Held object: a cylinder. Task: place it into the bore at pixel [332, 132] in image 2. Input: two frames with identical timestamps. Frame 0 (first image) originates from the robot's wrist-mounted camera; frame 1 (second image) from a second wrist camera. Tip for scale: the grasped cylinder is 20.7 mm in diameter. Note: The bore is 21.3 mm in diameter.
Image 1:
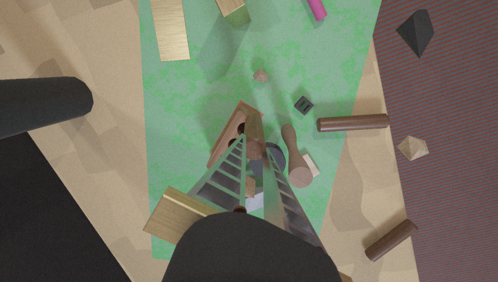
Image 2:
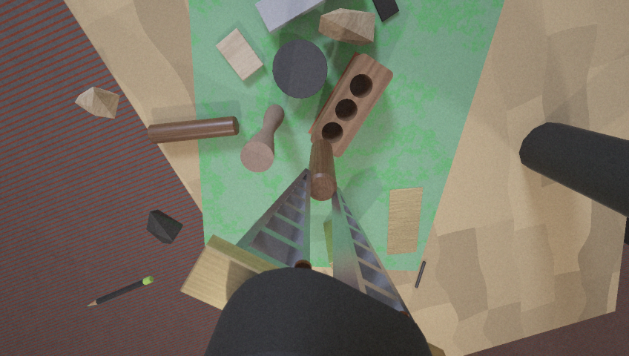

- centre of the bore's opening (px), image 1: [245, 130]
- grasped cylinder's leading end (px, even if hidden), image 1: [253, 121]
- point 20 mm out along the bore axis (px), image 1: [244, 135]
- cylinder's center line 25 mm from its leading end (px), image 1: [253, 126]
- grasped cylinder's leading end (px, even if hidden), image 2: [321, 149]
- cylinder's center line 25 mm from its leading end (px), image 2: [321, 156]

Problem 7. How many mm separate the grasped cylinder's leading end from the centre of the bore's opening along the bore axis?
Unclear from this far: roughly 2 to 30 mm. A closer look would help.
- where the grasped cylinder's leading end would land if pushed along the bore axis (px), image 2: [321, 147]
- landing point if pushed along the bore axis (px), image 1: [253, 119]

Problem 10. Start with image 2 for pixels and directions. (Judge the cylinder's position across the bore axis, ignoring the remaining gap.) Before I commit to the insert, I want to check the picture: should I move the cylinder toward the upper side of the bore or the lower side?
Move it toward the upper side in the picture.

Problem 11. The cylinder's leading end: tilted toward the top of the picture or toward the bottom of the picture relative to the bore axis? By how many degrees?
1° up

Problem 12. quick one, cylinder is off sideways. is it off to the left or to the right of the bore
to the left

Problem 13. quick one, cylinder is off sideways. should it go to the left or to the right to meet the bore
to the right
